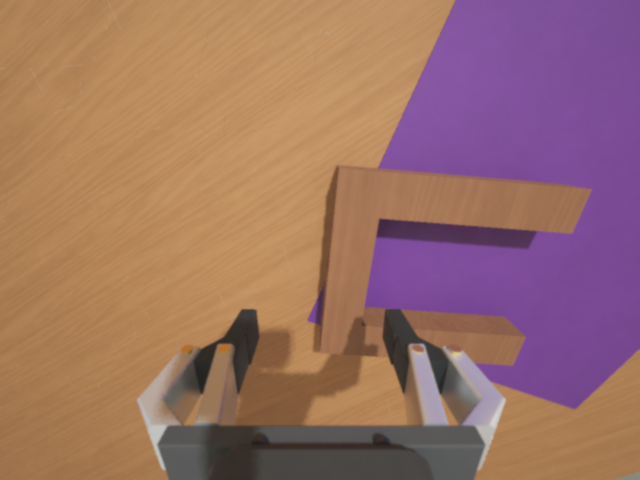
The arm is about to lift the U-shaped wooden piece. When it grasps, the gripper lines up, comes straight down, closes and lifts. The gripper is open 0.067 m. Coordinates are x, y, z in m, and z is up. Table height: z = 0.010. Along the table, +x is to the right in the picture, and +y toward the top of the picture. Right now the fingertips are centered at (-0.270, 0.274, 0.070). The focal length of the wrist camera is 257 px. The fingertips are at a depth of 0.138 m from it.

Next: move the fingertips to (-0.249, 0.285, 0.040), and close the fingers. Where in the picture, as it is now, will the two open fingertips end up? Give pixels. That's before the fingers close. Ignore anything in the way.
(300, 277) and (406, 277)

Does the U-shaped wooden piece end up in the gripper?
No

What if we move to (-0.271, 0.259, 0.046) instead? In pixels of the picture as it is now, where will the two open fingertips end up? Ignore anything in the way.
(266, 317) and (370, 317)

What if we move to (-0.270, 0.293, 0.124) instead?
(214, 384) and (428, 384)

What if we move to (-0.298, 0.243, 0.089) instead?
(199, 398) and (330, 398)

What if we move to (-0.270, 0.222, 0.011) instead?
(280, 328) and (361, 328)

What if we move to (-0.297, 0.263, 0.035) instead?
(231, 302) and (330, 302)

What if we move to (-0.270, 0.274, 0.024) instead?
(273, 280) and (368, 280)
